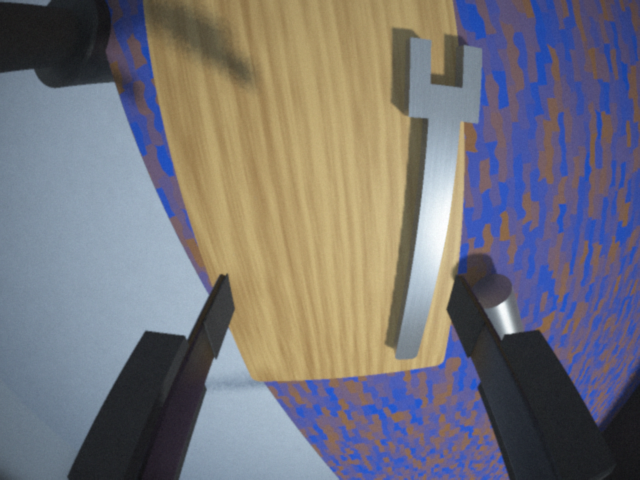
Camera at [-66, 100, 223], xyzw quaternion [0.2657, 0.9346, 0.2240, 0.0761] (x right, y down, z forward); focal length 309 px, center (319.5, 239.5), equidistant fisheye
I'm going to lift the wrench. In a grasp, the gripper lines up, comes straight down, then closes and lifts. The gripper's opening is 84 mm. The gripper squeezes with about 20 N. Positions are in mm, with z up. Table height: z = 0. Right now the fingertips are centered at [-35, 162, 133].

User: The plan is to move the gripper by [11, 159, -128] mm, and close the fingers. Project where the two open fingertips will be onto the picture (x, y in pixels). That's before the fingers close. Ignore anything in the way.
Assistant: [366, 329] and [447, 326]

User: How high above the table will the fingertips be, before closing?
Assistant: 5 mm

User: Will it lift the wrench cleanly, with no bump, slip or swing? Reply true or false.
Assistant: false

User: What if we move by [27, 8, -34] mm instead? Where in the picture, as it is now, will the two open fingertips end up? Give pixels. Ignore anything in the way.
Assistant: [221, 283] and [385, 286]

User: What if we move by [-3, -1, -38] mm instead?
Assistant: [256, 239] and [429, 240]
